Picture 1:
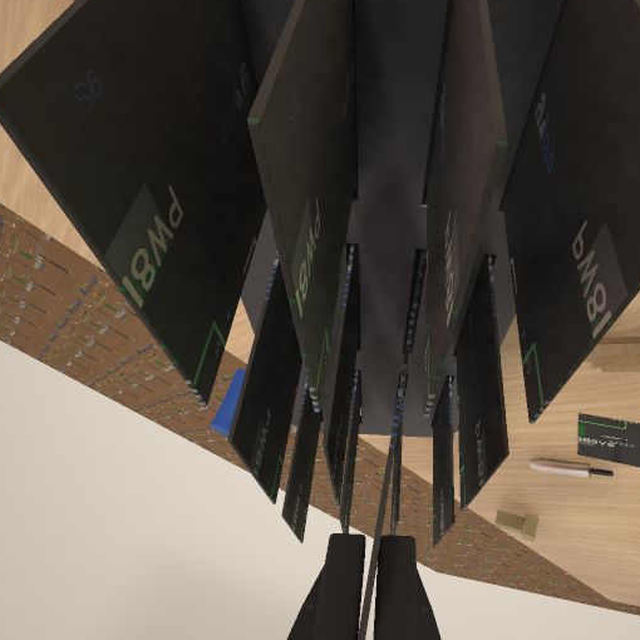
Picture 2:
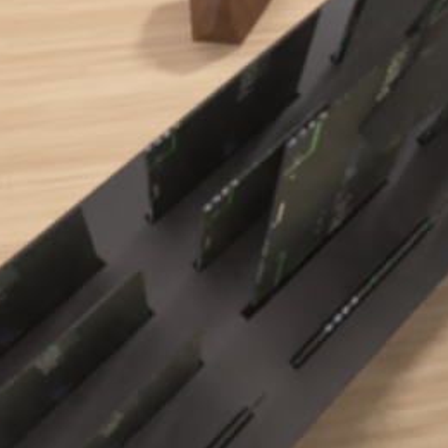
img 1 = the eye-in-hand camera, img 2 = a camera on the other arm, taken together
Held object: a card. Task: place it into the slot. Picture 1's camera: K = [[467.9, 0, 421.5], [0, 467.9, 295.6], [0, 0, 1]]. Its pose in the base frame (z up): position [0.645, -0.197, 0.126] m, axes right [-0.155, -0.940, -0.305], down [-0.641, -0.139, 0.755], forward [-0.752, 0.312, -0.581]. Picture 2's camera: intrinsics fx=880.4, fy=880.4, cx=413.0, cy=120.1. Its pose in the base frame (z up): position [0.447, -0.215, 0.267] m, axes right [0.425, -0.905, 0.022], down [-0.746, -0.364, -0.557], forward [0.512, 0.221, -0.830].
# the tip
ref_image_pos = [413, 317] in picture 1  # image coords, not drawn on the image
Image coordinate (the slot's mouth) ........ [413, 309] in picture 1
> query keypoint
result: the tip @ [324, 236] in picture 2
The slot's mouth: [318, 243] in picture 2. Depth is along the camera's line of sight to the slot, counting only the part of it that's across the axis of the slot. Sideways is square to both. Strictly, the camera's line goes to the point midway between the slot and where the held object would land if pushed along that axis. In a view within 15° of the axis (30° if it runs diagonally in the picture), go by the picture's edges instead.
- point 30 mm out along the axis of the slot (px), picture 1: [410, 401]
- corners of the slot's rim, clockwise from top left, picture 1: [417, 249], [427, 250], [410, 353], [403, 353]
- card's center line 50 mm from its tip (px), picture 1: [387, 484]
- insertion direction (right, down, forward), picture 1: [0.02, -0.81, 0.59]
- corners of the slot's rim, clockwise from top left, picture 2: [240, 313], [382, 174], [388, 180], [247, 320]
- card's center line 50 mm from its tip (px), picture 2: [355, 149]
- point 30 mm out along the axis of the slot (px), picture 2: [336, 212]
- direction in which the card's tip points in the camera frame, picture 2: [-0.23, 0.50, 0.84]
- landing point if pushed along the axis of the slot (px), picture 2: [322, 240]
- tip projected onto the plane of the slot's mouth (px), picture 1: [414, 307]

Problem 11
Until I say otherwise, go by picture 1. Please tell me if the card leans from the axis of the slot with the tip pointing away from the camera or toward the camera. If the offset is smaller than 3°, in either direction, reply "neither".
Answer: away

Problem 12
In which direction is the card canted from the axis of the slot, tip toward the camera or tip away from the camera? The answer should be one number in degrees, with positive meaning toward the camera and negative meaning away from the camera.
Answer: -5.8

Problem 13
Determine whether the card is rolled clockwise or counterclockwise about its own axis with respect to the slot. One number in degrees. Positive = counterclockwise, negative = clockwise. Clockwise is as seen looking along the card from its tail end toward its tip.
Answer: 0.0

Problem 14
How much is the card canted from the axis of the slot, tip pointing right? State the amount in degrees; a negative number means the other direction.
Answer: +5.5
